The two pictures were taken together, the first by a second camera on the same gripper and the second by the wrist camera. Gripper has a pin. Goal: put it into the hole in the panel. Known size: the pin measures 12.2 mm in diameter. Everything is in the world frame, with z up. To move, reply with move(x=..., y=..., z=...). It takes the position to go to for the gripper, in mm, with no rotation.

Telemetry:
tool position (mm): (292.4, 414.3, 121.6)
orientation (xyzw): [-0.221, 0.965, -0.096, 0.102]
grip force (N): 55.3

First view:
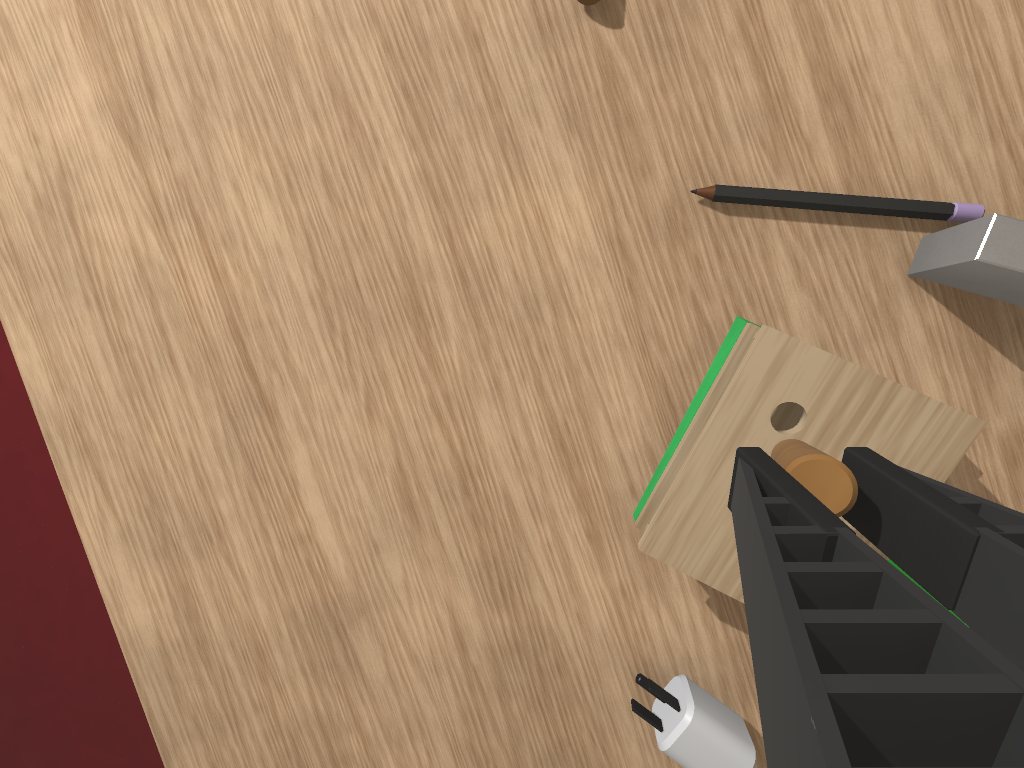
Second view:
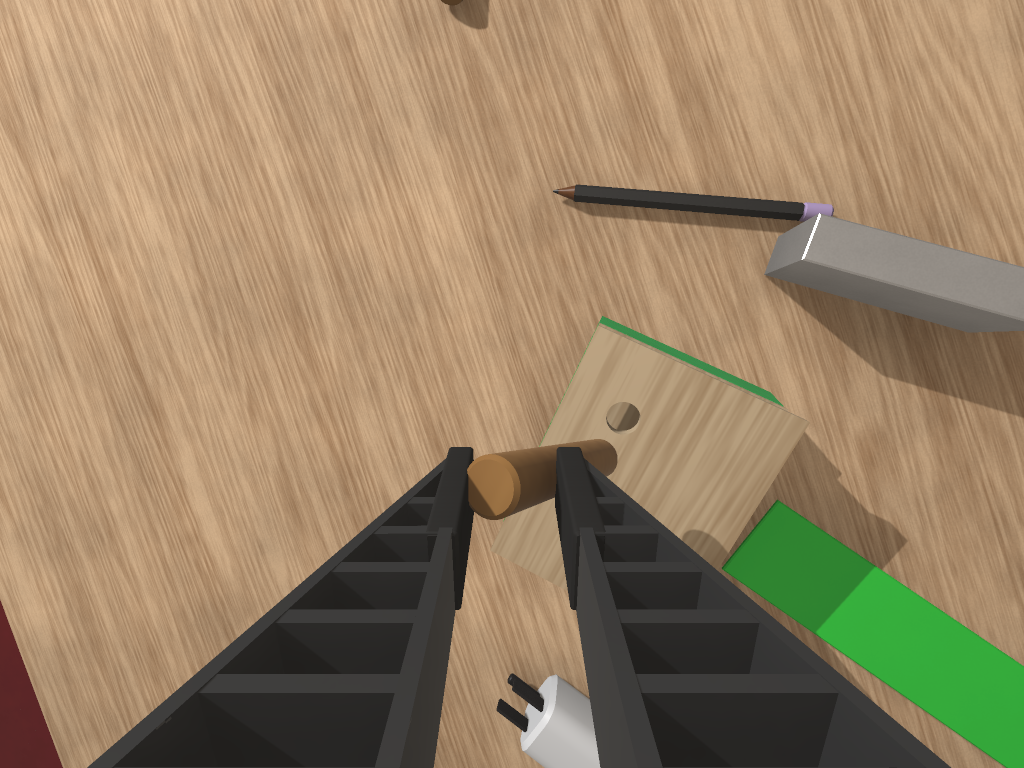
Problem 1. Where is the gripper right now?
(292.4, 414.3, 121.6)
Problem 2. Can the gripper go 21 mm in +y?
move(x=292.4, y=435.3, z=121.6)
